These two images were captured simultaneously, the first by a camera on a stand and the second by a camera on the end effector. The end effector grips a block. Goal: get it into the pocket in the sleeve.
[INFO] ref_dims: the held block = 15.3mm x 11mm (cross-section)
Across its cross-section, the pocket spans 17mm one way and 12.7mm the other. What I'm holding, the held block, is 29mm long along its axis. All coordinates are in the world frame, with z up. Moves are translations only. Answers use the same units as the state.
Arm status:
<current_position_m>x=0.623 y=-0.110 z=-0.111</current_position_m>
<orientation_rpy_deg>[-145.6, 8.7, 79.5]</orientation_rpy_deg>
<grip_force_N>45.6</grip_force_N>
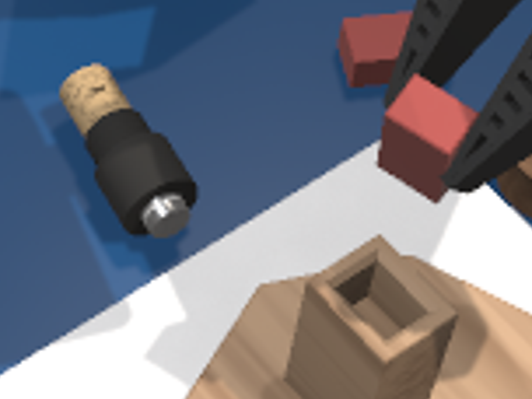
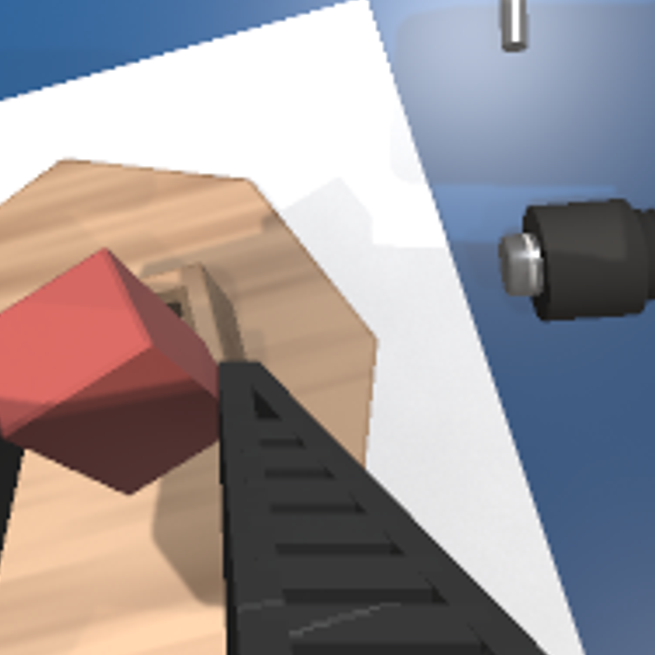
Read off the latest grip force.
45.6 N

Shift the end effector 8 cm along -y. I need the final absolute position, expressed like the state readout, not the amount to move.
x=0.623 y=-0.190 z=-0.111

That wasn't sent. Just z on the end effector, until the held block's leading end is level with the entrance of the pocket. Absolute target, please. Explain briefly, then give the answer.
Now at x=0.623 y=-0.110 z=-0.111
Move by x=0.000 y=0.000 z=-0.030
x: 0.623 + 0.000 = 0.623
y: -0.110 + 0.000 = -0.110
z: -0.111 - 0.030 = -0.141
Answer: x=0.623 y=-0.110 z=-0.141
